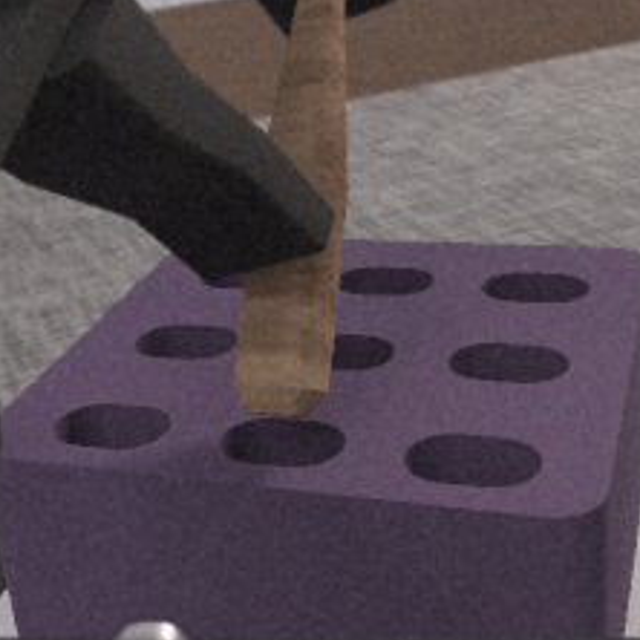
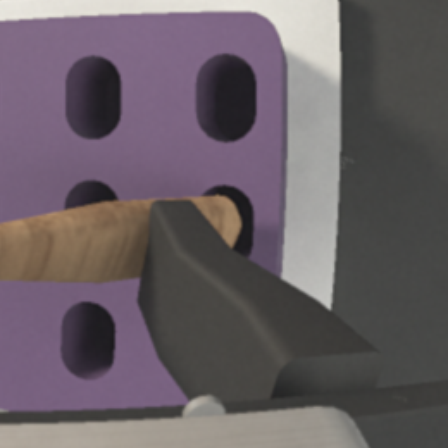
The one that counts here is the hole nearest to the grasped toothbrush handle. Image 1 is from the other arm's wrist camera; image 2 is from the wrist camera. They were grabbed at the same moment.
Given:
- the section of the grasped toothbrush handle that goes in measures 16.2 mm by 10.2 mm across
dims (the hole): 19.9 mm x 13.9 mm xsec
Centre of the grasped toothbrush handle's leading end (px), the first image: [277, 415]
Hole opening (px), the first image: [281, 441]
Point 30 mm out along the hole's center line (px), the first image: [262, 261]
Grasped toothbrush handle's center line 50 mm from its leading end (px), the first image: [310, 97]
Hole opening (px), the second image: [223, 229]
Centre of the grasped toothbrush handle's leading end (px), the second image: [227, 230]
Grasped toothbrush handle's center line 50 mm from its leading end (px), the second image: [39, 248]
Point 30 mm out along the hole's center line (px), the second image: [204, 248]
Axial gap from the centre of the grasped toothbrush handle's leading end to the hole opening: 5.5 mm
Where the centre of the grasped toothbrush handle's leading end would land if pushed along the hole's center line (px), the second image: [229, 227]
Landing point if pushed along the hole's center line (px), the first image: [281, 446]
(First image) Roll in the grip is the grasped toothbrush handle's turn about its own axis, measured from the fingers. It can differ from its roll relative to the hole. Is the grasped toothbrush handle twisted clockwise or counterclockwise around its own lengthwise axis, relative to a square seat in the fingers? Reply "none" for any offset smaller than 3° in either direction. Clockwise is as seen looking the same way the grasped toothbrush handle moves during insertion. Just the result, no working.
Clockwise
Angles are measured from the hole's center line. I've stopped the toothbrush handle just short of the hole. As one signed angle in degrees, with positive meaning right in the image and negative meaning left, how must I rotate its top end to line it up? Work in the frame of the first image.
-12.2°
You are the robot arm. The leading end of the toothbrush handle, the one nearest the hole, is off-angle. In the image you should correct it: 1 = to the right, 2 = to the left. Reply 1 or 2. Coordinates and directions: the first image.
1
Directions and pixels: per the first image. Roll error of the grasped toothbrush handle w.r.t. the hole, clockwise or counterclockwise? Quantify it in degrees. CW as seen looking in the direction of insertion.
Clockwise, 26.6°
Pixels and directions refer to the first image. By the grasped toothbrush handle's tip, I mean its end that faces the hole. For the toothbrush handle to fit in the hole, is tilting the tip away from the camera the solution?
Yes
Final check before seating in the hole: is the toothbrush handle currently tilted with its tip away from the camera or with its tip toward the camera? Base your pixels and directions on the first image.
It is tilted with its tip 31.7° toward the camera.
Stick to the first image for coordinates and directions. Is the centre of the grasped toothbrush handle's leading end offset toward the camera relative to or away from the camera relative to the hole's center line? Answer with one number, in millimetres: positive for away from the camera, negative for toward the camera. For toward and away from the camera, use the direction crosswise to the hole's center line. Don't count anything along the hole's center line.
-1.5
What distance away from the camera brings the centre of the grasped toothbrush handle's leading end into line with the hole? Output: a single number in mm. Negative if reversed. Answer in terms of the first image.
+1.5
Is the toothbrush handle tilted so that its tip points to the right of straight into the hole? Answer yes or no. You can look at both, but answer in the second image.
yes
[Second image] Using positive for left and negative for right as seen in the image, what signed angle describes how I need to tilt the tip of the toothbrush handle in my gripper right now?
33.7°
